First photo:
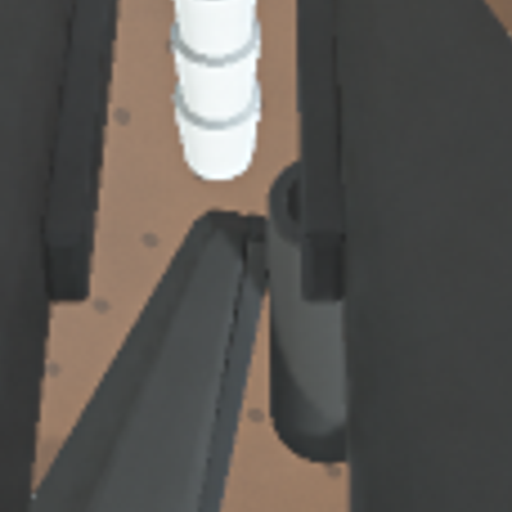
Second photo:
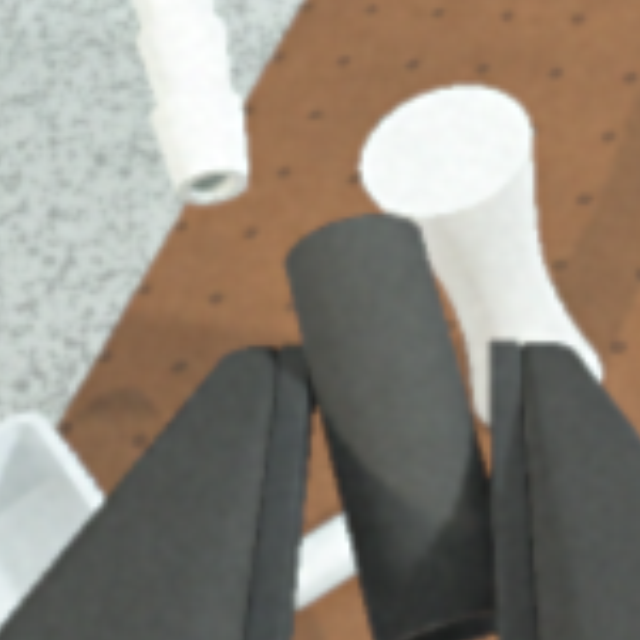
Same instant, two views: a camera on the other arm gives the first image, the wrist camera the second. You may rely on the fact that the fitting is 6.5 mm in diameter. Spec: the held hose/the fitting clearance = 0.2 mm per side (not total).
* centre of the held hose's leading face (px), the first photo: (330, 201)
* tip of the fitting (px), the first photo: (218, 152)
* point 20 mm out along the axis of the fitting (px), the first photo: (222, 315)
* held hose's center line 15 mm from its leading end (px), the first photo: (328, 318)
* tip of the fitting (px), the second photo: (212, 186)
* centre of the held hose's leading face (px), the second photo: (352, 245)
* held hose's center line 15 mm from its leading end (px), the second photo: (403, 444)
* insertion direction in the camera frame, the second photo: [-0.27, -0.86, 0.43]
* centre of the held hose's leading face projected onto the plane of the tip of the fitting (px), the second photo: (333, 164)
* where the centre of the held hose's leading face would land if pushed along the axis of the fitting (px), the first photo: (331, 144)
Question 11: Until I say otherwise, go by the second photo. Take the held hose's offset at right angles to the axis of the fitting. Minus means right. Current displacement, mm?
-8.6 mm
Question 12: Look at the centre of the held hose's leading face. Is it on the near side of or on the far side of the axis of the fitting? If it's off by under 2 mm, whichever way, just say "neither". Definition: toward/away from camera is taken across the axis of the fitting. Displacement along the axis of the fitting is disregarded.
neither
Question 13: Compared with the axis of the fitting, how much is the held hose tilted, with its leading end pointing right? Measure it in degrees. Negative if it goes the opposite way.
0
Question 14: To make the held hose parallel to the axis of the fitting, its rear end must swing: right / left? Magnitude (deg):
0°
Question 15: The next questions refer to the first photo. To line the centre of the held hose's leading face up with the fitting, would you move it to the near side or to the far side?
near side
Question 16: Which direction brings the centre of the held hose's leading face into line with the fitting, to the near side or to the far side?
near side
